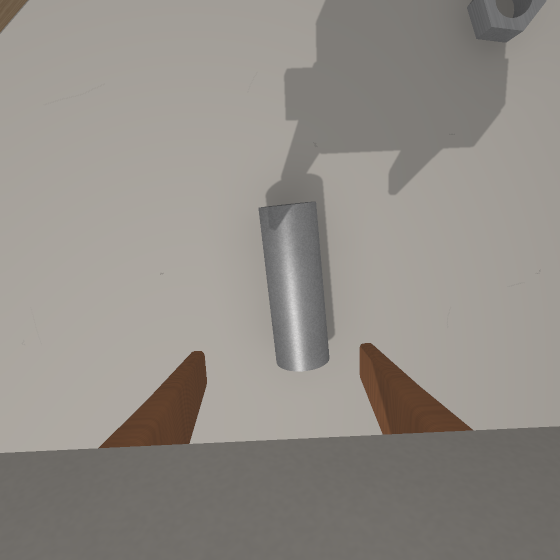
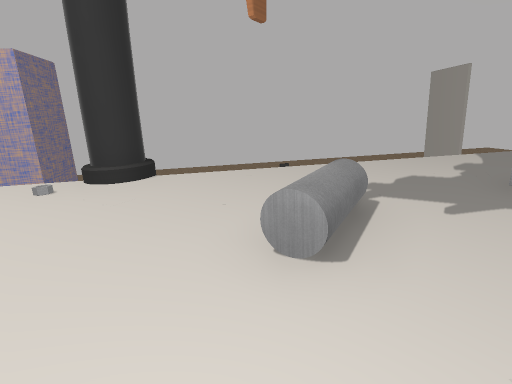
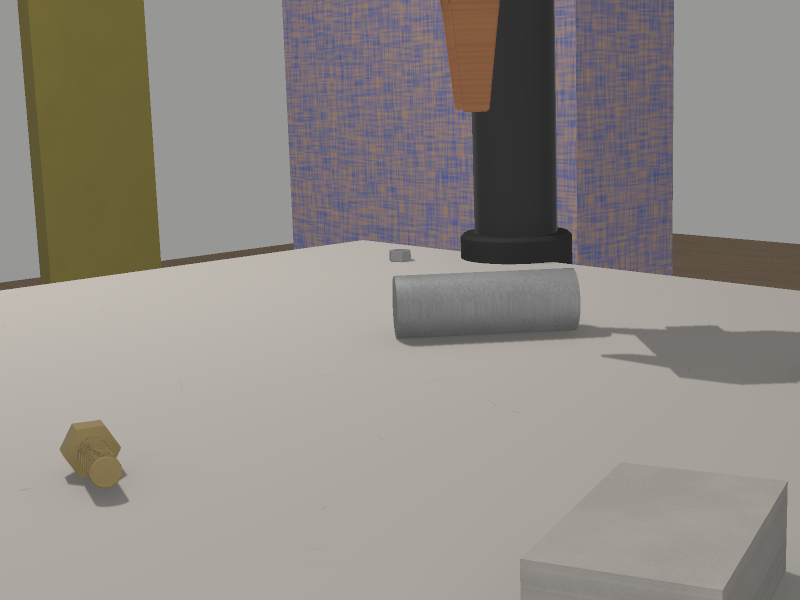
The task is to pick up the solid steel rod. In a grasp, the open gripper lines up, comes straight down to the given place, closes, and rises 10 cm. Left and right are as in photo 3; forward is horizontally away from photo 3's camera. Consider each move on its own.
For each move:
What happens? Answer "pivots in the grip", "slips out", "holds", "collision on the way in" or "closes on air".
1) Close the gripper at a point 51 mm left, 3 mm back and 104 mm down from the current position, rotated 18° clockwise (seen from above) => slips out
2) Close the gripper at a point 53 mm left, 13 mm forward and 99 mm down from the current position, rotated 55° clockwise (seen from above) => closes on air
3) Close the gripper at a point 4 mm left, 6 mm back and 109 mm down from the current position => holds
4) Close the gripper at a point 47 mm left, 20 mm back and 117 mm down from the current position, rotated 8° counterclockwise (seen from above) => pivots in the grip
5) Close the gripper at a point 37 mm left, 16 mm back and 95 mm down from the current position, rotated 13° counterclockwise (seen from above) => slips out
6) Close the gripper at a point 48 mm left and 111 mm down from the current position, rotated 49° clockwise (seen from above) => slips out
